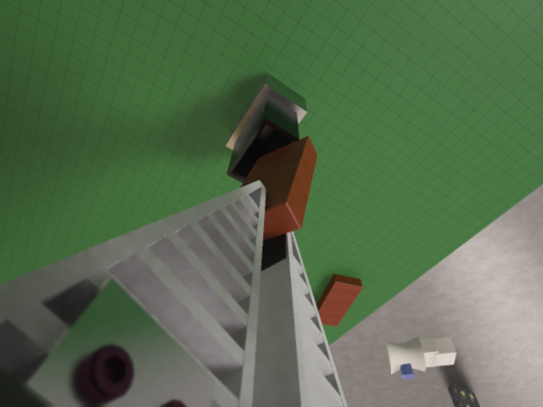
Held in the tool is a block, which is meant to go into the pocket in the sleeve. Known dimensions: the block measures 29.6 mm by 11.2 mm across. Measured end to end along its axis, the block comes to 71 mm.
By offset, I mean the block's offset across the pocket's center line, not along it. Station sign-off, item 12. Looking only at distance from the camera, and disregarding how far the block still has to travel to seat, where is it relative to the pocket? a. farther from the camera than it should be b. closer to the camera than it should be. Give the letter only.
b

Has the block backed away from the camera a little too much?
No

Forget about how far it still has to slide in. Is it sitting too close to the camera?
Yes

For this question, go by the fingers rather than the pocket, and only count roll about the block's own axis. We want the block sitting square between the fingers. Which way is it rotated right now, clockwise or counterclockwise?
Right now it's rotated clockwise, by 6°.

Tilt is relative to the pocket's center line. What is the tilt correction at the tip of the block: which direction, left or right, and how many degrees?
Left, 10°

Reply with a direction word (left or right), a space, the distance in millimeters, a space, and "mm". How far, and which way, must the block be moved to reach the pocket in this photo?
left 14 mm

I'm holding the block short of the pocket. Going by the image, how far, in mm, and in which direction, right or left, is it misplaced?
14 mm, right

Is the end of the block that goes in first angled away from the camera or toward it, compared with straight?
away

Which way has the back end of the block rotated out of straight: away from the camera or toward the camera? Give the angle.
Toward the camera, 7°

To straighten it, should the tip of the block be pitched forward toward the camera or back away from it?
The tip should be pitched forward toward the camera.

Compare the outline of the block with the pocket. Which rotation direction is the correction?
Counterclockwise

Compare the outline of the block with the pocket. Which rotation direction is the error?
Clockwise
